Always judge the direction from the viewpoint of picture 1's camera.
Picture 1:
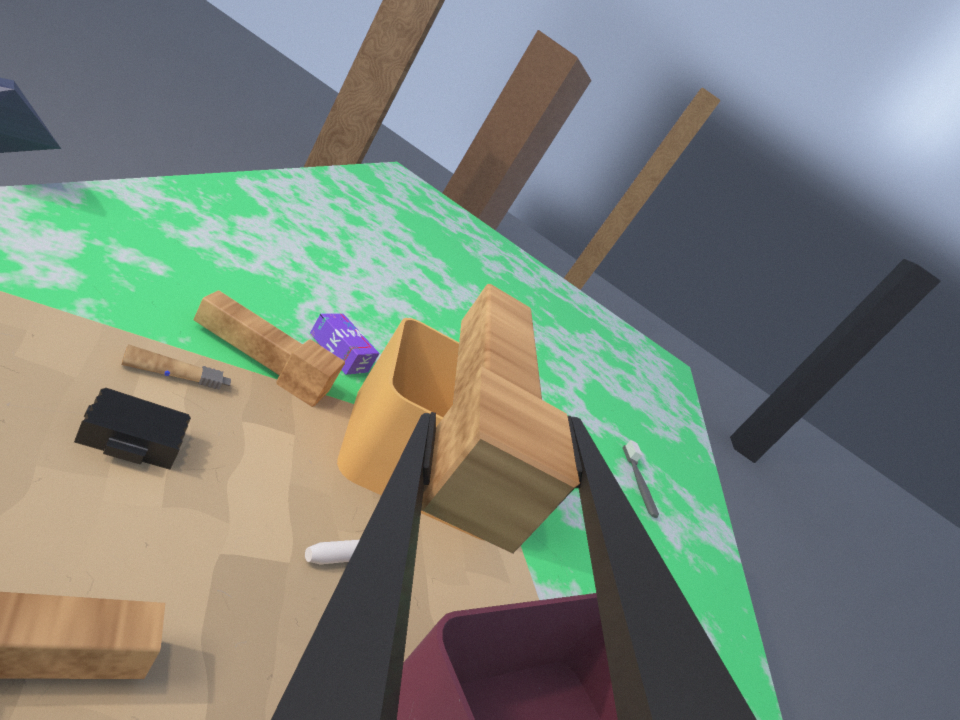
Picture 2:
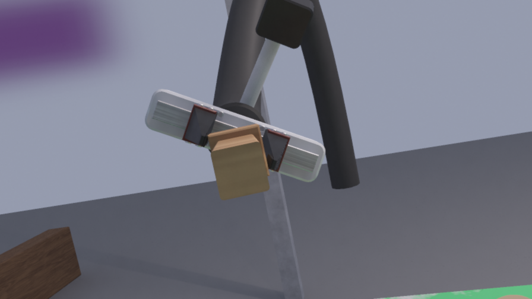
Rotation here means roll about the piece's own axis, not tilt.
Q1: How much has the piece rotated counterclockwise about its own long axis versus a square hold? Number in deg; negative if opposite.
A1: -31
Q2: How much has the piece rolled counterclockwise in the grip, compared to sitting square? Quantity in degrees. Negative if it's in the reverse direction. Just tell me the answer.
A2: -31
